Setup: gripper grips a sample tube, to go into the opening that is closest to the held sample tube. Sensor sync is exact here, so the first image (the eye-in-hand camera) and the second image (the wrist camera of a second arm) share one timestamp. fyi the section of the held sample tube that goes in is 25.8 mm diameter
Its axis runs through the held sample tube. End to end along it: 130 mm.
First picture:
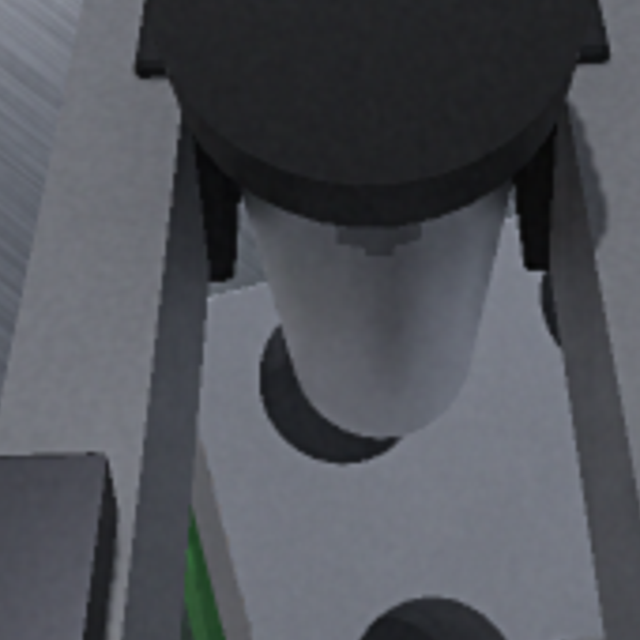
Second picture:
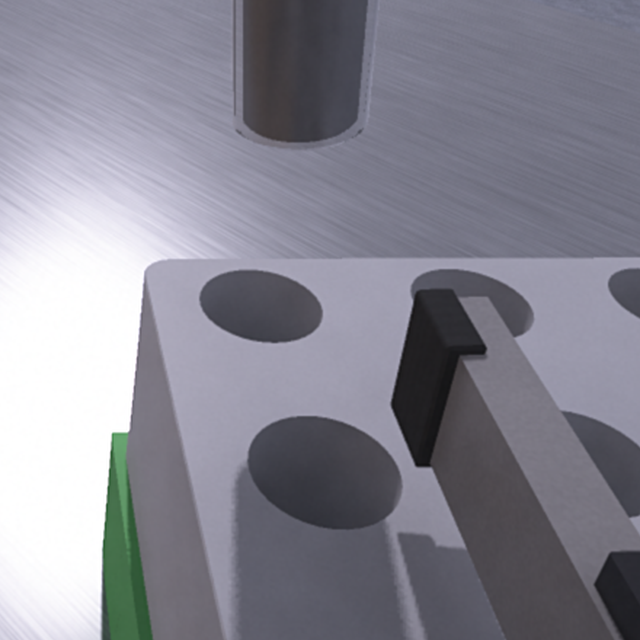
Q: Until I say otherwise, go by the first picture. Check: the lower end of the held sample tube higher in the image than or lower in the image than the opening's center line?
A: lower

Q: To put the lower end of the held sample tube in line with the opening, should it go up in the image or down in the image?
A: up

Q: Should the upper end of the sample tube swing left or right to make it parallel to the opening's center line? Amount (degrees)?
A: right, 8.7 deg

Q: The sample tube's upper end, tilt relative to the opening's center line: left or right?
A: left
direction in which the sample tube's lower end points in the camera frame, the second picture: [0.09, 0.79, 0.61]
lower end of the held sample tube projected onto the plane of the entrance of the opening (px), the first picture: (342, 404)
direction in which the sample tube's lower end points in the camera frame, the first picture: [0.01, 0.38, 0.93]
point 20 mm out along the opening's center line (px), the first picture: (357, 354)
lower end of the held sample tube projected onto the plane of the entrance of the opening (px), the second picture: (259, 315)
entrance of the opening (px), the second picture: (260, 304)
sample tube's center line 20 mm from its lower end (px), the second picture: (303, 20)
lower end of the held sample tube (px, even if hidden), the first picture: (381, 347)
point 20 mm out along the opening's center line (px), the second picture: (276, 230)
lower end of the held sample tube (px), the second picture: (299, 124)
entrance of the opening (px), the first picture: (342, 378)
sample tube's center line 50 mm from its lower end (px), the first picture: (379, 260)
